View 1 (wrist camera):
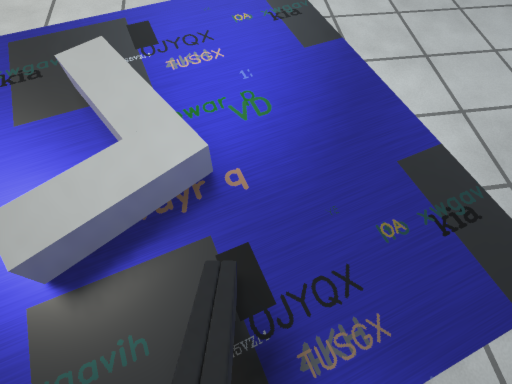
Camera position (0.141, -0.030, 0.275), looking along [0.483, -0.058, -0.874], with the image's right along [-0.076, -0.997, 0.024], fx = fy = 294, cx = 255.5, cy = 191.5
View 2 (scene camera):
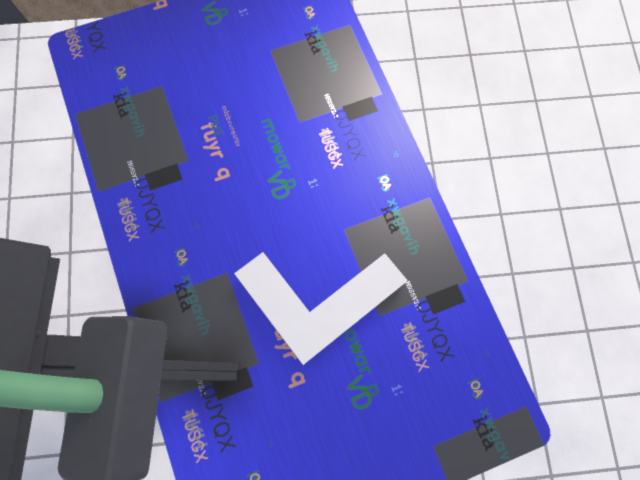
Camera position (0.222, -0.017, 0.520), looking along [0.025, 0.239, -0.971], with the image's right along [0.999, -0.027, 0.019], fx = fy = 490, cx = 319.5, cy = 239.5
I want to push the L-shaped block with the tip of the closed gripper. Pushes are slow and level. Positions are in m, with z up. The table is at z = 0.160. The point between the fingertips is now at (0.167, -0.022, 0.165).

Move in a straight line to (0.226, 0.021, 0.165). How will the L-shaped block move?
It slides along with almost no turn.
